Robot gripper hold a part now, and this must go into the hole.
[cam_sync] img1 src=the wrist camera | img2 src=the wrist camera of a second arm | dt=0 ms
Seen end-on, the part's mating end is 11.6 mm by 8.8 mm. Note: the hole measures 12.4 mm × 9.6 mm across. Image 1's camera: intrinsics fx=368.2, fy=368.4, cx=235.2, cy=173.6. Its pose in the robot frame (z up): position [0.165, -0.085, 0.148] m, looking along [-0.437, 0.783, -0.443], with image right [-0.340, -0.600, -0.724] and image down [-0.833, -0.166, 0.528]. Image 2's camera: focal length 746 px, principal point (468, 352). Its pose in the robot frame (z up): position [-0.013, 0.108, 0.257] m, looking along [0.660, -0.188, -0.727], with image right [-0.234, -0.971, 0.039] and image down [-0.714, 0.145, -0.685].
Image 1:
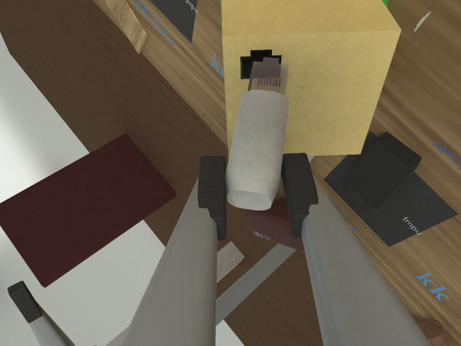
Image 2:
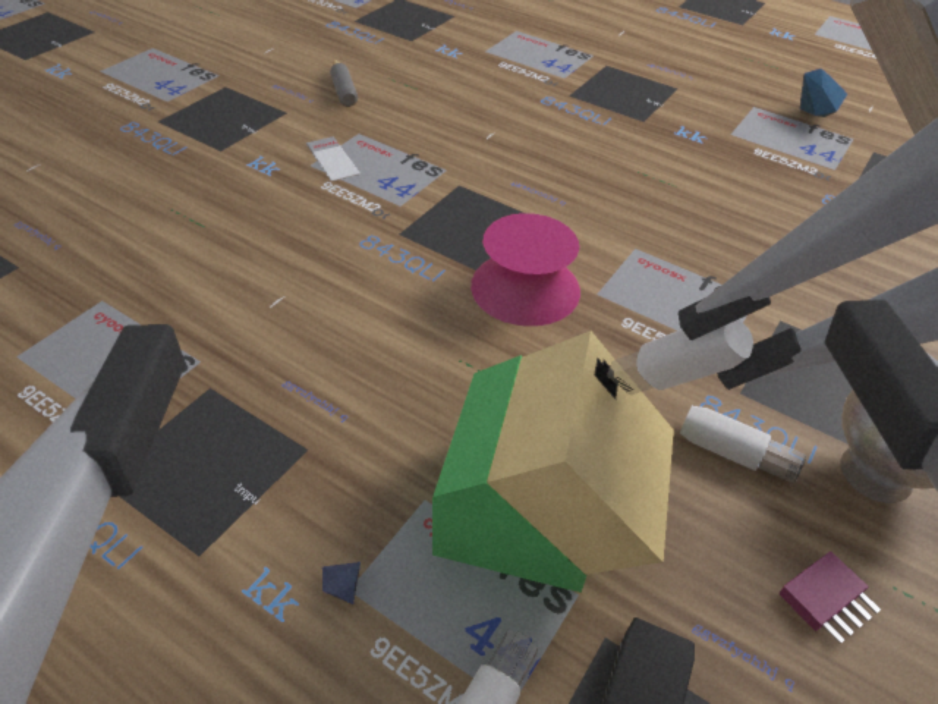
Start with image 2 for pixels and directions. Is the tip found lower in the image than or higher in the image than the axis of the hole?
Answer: Lower
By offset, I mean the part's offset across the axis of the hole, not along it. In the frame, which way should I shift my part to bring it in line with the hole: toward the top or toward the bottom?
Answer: top
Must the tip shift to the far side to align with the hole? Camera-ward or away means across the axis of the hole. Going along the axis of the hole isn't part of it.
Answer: No
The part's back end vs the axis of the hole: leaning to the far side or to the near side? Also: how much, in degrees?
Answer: 16° to the near side
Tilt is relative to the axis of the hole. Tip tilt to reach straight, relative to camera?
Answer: 16° toward the camera.
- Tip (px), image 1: (270, 69)
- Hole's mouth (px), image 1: (260, 67)
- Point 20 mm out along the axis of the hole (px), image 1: (265, 103)
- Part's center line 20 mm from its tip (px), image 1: (262, 117)
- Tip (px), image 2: (620, 378)
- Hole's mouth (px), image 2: (606, 378)
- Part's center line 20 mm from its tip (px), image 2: (664, 363)
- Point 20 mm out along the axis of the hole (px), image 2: (658, 361)
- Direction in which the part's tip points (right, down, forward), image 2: [-0.54, 0.28, 0.79]
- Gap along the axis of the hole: 3.6 mm
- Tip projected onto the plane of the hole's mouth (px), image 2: (611, 381)
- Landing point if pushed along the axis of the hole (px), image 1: (269, 63)
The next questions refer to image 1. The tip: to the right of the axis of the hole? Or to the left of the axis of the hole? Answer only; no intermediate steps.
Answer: Right
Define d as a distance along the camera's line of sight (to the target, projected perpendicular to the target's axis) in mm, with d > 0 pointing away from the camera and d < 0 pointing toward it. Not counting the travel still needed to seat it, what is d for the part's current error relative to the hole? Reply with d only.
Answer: -0.8
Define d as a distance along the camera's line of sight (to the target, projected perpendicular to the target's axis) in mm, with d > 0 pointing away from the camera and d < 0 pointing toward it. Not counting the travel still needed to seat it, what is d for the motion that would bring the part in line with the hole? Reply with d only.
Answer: 0.8
